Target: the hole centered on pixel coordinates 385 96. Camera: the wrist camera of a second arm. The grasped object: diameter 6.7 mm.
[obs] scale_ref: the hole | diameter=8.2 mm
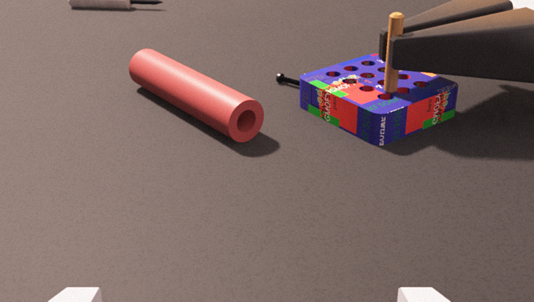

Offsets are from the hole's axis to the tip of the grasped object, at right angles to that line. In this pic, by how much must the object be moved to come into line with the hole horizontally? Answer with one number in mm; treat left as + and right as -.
+2.2 mm
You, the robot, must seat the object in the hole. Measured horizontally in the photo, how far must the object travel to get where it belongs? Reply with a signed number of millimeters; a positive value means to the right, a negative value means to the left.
-2.2 mm
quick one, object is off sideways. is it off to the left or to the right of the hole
to the right
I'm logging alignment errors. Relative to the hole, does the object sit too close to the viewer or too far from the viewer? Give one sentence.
It sits too far from the viewer.
